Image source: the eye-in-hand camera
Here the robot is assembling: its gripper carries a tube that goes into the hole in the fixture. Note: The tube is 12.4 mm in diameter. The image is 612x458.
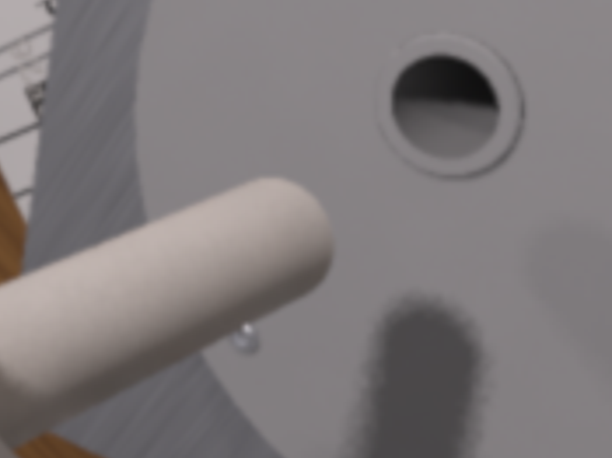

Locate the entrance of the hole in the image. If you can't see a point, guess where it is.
(444,107)
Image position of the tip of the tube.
(276,239)
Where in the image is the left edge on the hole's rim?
(391,94)
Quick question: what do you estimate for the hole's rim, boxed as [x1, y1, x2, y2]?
[391, 54, 499, 159]
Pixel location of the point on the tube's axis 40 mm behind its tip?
(34,352)
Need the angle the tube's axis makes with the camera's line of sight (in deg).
33 degrees
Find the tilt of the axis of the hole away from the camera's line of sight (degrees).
28 degrees
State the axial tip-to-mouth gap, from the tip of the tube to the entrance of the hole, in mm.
43.3 mm
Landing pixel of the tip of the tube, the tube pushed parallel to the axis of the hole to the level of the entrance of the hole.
(443,107)
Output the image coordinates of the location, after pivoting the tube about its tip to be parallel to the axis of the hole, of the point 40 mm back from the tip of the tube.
(59,409)
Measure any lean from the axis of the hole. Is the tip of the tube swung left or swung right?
It's swung right.
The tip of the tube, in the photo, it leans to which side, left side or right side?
right
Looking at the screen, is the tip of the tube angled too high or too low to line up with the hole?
Too low
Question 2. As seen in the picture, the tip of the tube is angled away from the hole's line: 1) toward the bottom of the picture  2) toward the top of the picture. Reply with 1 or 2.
1
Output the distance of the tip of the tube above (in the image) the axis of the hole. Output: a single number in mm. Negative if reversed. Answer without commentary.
-0.1
